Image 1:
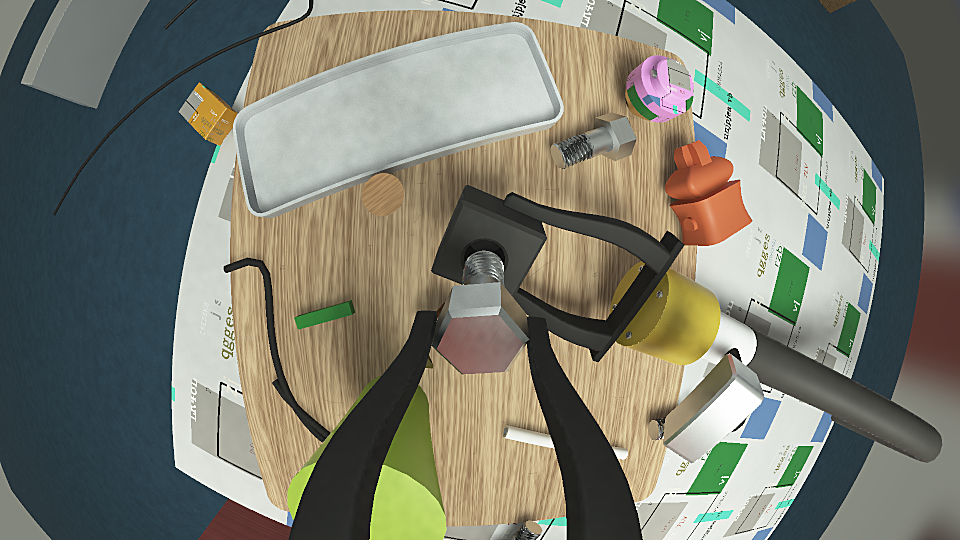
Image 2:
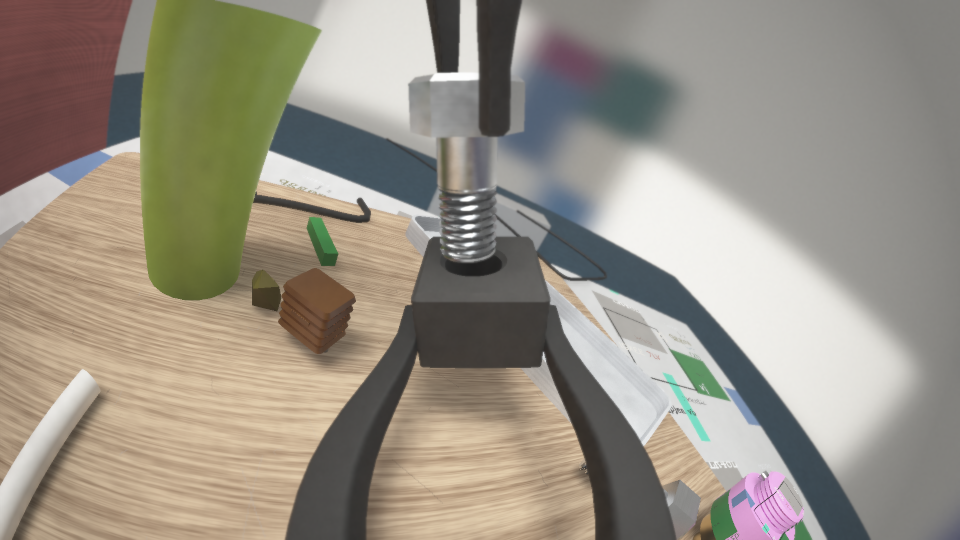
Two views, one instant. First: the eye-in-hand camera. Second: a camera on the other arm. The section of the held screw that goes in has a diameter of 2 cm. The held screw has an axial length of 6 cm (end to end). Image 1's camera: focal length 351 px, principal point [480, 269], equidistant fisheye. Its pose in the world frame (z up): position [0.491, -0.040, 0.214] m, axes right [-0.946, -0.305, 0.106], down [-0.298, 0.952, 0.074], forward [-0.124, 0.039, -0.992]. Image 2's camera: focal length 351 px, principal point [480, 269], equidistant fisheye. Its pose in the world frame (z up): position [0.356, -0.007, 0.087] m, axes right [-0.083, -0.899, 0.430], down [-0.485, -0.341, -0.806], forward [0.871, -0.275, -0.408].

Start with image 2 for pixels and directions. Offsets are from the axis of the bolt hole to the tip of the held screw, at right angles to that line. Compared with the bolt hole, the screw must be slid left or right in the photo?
Right
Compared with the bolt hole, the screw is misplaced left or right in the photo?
Left
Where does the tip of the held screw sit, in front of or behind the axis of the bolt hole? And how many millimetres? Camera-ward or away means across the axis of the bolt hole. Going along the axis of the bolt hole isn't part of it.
0.7 mm in front
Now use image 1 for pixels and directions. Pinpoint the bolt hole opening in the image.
[484, 260]
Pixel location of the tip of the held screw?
[484, 267]
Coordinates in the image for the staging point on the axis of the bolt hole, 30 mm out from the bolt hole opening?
[482, 291]
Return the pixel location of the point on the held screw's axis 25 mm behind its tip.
[482, 293]
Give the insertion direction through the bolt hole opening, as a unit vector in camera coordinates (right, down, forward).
[0.04, -0.48, 0.88]
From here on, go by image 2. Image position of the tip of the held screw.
[468, 251]
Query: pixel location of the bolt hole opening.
[473, 259]
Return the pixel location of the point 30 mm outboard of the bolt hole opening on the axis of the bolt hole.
[472, 178]
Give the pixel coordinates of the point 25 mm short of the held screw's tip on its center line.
[467, 183]
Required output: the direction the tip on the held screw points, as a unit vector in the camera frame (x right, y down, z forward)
[0.00, 0.87, 0.49]
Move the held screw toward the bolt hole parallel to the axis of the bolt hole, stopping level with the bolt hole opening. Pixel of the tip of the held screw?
[468, 260]
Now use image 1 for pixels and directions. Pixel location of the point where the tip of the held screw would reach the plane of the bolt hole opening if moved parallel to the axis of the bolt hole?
[484, 263]
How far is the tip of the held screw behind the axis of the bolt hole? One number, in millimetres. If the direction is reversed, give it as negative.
2.0
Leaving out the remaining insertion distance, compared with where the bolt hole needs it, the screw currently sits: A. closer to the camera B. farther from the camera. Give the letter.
B
